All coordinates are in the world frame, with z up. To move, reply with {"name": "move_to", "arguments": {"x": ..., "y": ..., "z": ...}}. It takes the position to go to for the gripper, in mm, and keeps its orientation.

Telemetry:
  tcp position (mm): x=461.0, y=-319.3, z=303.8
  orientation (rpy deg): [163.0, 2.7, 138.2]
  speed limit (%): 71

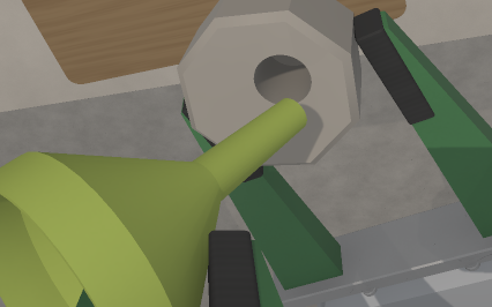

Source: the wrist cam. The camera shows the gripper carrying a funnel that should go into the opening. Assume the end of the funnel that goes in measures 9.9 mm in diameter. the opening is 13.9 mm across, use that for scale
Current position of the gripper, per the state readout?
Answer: x=461.0, y=-319.3, z=303.8

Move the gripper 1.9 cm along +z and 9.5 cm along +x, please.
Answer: {"name": "move_to", "arguments": {"x": 556.0, "y": -319.3, "z": 322.8}}
